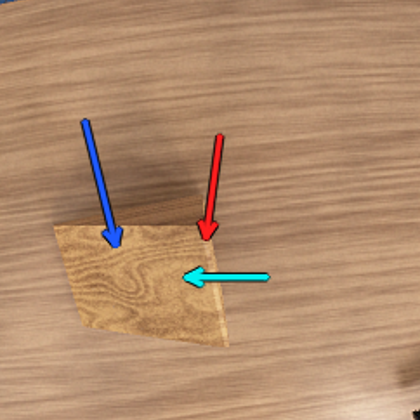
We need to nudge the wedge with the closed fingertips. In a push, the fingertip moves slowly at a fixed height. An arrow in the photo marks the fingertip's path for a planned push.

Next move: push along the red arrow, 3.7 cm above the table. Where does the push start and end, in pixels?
From [219, 136] to [206, 237]

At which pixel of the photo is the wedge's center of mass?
[159, 270]

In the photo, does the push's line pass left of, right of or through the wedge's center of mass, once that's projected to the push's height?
Right of it

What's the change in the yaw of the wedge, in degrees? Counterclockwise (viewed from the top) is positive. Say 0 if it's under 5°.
-14
